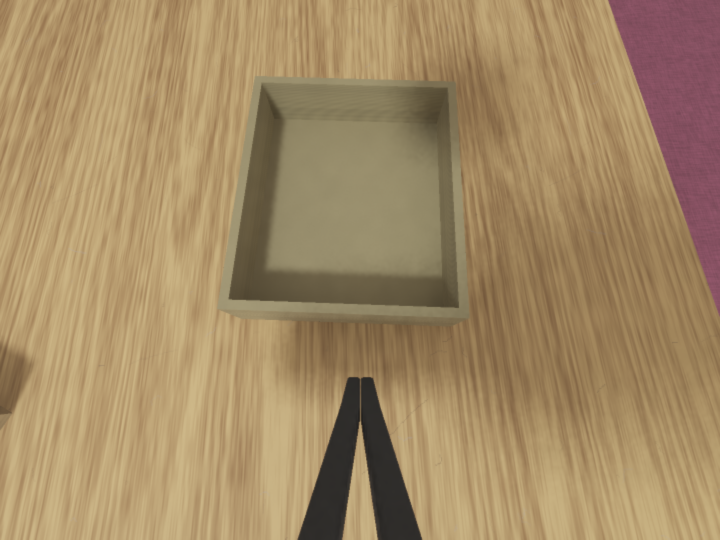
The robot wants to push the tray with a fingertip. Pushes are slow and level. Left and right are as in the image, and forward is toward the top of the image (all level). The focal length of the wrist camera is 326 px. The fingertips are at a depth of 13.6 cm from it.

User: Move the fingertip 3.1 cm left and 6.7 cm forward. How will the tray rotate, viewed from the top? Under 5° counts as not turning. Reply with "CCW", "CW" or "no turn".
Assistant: CW

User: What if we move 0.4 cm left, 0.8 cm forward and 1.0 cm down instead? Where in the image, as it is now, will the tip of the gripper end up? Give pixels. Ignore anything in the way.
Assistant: (351, 366)

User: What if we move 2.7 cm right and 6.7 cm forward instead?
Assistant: (417, 237)
